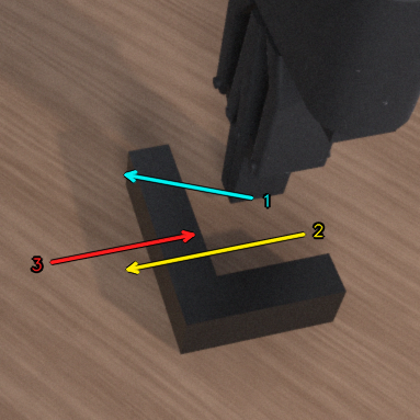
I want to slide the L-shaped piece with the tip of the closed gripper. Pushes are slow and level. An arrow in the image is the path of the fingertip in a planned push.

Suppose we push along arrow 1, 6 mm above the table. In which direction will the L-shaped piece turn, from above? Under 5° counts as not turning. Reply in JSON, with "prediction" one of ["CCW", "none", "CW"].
{"prediction": "CCW"}
